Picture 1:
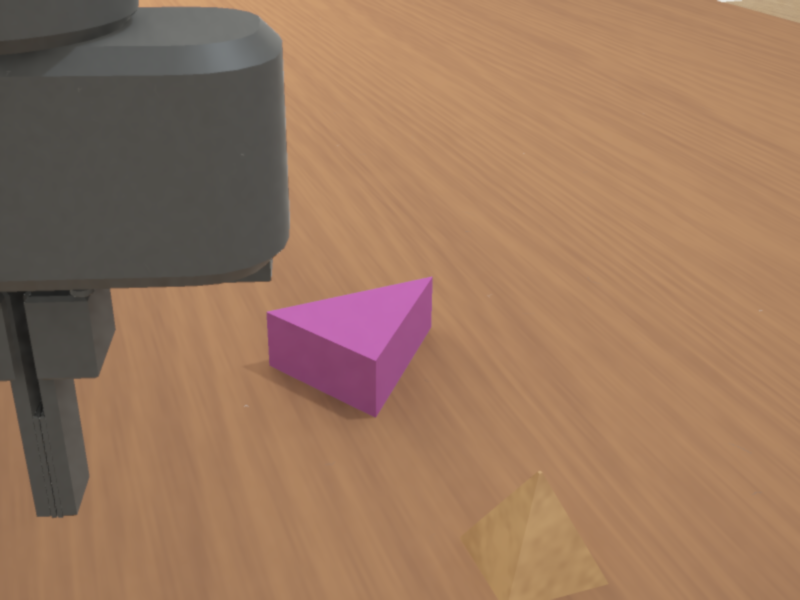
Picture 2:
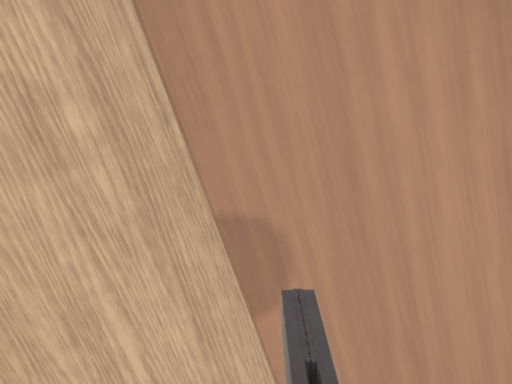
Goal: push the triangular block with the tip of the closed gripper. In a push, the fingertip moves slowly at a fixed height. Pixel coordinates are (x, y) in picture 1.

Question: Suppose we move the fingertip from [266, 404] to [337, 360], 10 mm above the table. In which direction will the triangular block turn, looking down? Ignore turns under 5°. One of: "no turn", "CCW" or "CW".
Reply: no turn
